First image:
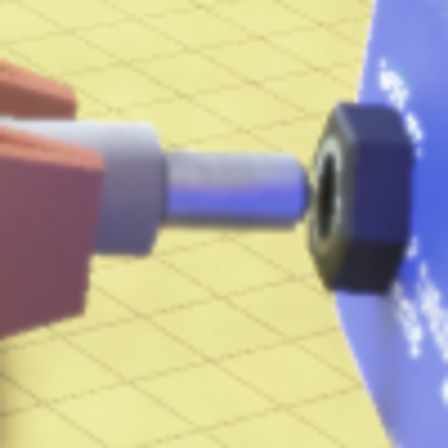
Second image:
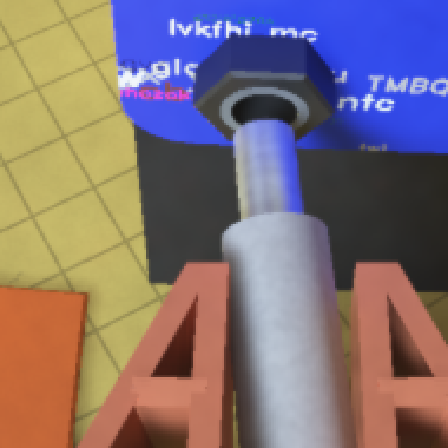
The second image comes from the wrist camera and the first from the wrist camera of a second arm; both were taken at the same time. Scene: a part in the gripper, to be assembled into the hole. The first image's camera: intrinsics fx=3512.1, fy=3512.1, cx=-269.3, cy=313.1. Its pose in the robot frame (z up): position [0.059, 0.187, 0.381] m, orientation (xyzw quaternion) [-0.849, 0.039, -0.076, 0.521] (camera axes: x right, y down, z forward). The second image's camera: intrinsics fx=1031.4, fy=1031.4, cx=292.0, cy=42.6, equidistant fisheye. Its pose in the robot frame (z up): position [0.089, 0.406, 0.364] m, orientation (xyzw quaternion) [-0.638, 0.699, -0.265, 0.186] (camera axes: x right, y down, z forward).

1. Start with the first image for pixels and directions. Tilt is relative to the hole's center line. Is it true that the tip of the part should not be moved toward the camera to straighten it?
No

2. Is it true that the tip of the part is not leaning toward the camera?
Yes

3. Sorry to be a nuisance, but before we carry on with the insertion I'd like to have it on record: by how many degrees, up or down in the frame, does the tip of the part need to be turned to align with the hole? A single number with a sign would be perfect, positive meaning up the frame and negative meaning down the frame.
-3°

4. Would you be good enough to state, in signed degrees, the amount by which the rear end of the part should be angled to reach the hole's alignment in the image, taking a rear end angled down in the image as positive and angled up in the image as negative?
-3°
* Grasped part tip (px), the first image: (301, 194)
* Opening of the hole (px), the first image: (327, 196)
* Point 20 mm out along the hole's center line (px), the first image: (38, 176)
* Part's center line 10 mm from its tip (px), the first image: (160, 190)
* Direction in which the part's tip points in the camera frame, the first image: [0.99, 0.02, 0.16]
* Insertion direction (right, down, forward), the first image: [1.00, 0.07, 0.07]
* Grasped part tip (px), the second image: (263, 128)
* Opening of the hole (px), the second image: (264, 112)
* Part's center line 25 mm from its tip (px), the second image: (291, 392)
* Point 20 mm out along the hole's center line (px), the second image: (260, 315)
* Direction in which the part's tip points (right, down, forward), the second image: [-0.11, -0.79, 0.60]
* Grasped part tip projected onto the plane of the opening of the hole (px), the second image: (263, 112)
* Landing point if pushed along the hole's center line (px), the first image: (327, 195)
